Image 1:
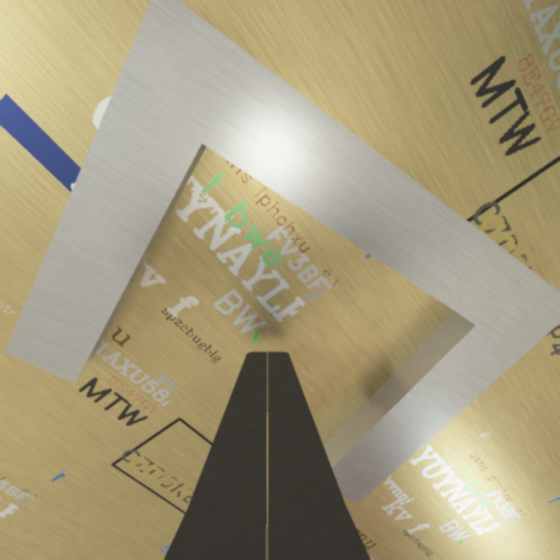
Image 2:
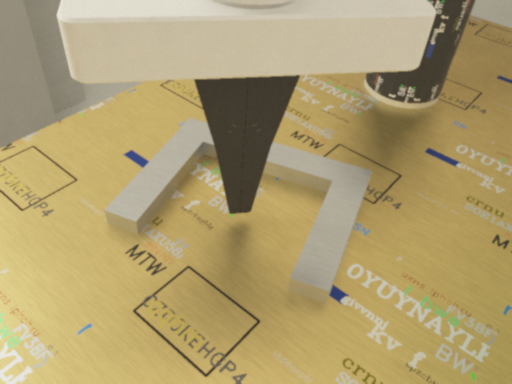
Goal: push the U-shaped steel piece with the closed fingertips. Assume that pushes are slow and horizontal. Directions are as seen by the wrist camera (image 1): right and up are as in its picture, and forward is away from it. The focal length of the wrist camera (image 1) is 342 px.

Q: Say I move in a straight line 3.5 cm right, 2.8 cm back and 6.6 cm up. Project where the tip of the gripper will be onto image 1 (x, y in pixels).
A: [404, 116]

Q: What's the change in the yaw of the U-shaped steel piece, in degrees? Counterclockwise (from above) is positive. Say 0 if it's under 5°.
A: 0

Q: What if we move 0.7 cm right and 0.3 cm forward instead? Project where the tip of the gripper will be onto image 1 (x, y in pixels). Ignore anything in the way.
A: [289, 355]
